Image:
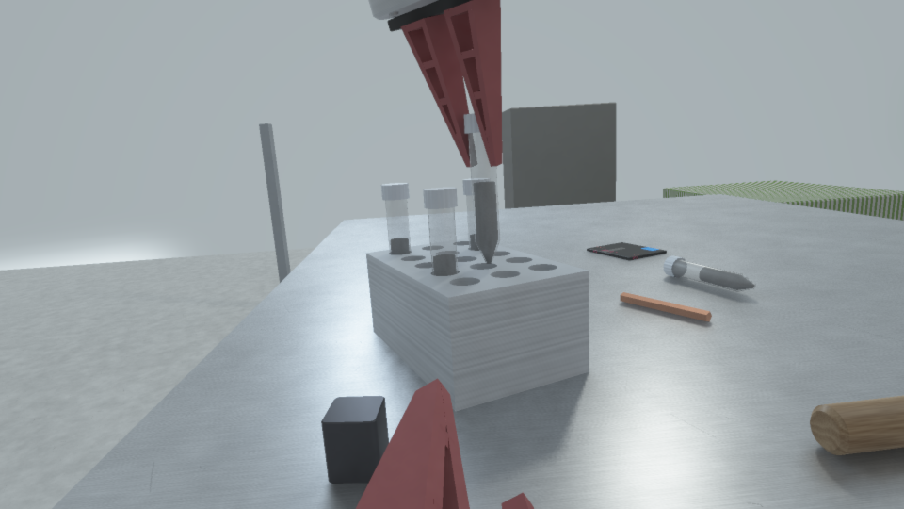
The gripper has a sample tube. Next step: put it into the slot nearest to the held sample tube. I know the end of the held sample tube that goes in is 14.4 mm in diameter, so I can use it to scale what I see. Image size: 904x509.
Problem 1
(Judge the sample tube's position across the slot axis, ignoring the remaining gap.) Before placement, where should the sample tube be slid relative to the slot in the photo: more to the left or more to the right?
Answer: It should be slid more to the left.
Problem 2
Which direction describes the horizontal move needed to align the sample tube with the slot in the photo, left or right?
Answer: Left
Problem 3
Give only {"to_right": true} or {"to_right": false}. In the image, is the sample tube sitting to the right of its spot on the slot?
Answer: {"to_right": true}
